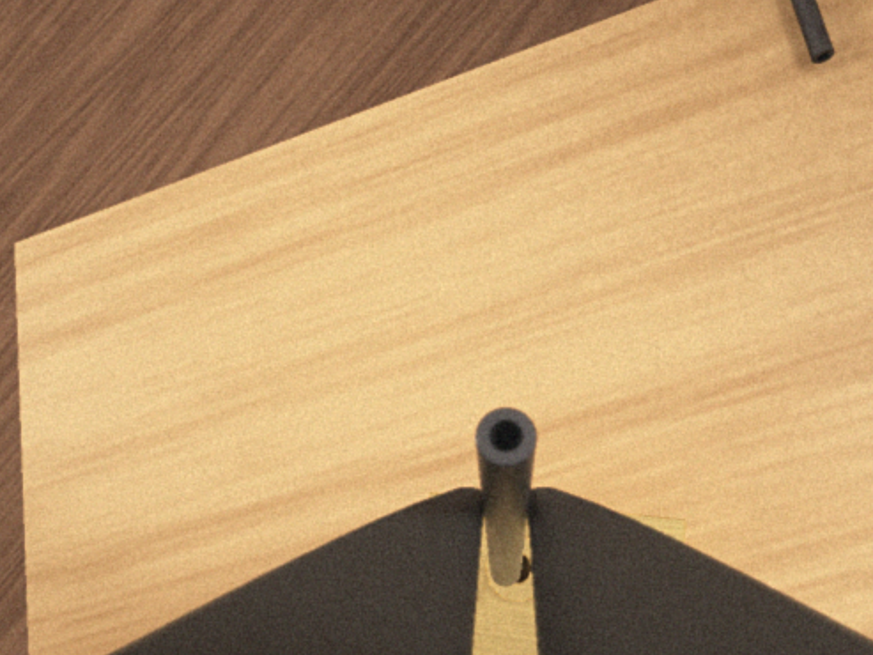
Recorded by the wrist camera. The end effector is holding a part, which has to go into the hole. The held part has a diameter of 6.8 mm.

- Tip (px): (505, 570)
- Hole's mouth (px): (516, 568)
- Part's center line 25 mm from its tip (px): (505, 549)
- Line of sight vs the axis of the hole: 14°
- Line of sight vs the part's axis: 9°
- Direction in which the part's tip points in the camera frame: [-0.02, 0.45, 0.89]
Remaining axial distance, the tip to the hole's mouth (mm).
Unclear when looking along the axis: about 8 to 27 mm. A side view would settle it.
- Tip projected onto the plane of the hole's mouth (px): (518, 567)
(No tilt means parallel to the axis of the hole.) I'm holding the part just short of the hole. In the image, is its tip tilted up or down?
Down
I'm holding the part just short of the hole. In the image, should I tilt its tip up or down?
Up
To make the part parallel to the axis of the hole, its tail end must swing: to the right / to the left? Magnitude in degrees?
14° left
